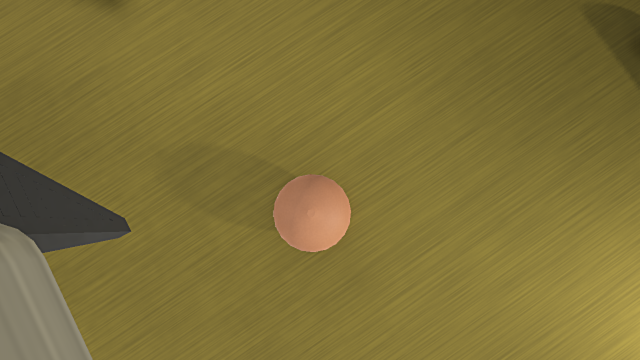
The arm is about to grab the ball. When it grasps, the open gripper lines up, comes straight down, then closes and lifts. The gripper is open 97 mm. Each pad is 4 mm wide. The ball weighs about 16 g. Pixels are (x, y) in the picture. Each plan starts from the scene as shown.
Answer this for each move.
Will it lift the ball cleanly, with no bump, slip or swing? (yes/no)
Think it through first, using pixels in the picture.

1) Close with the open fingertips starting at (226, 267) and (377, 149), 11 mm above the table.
Way in: clear.
The fingers overlap it by 26 mm from their tips.
Width at the pads: 36 mm
Once gripped, the pads press on it about 10° from head-on.
Weight: about 16 g
Center of mass: (312, 212), 5 mm horizontally from the middle of where it's gripped
The pads can hold that.
Answer: yes

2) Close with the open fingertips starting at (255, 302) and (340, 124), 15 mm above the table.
Way in: clear.
The fingers overlap it by 21 mm from their tips.
Width at the pads: 35 mm
Once gripped, the pads press on it about 20° from head-on.
Weight: about 16 g
Center of mass: (312, 212), 6 mm horizontally from the middle of where it's gripped
The pads can hold that.
Answer: yes
